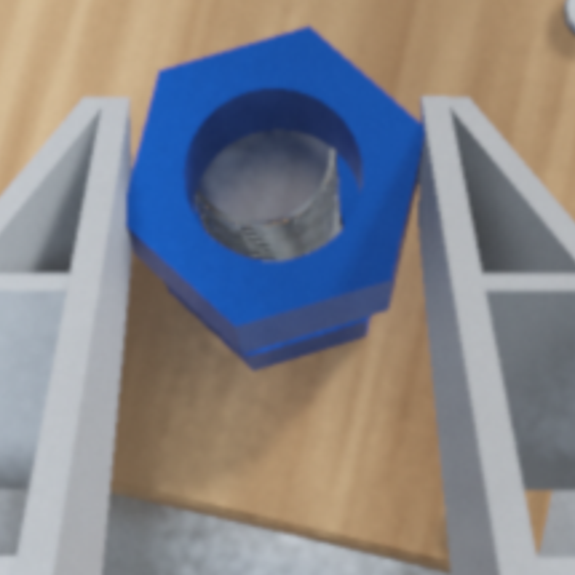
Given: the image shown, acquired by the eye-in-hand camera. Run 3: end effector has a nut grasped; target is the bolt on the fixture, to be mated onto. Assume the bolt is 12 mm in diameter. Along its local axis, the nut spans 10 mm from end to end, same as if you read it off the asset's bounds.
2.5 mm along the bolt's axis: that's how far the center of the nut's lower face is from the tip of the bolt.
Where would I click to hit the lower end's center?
[277, 210]

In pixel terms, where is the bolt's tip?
[258, 150]

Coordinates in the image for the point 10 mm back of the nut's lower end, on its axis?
[273, 174]

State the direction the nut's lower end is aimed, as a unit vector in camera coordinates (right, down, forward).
[0.05, 0.26, 0.96]

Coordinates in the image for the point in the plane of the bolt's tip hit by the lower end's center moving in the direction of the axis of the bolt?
[279, 217]

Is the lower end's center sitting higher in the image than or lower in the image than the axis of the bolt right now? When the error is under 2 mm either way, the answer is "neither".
Lower

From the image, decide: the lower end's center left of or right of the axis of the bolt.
Right

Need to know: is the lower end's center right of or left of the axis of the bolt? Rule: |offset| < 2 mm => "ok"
ok
